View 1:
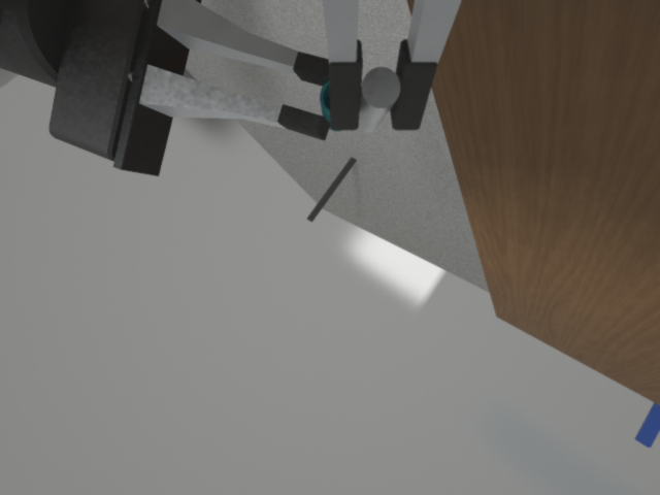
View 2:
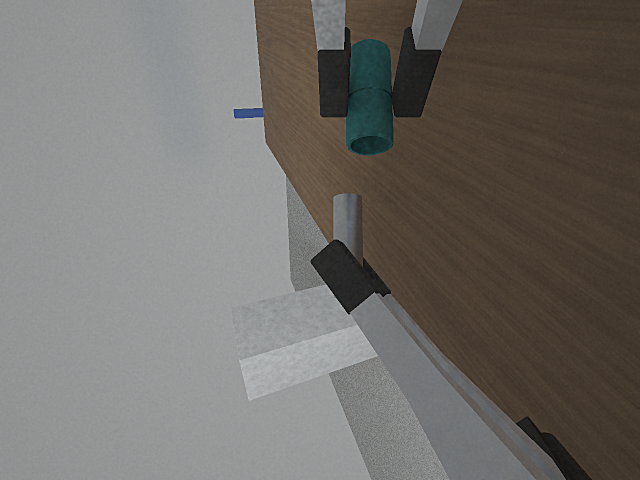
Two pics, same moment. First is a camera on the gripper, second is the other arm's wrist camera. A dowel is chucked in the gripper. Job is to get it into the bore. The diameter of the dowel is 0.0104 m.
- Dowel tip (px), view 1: (368, 118)
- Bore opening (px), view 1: (338, 97)
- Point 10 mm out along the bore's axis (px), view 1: (338, 89)
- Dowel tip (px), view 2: (347, 198)
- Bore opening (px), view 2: (369, 145)
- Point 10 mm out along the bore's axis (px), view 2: (370, 174)
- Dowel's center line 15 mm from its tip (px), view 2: (348, 238)
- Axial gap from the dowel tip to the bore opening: 13 mm
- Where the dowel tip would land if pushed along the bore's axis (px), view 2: (347, 163)
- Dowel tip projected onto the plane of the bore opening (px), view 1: (364, 125)

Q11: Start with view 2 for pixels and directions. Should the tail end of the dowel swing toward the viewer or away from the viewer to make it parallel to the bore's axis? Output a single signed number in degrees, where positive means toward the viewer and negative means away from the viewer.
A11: 0

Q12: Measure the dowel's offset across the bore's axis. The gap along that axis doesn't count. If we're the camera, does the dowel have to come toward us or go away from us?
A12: toward us

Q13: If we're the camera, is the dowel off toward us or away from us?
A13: away from us
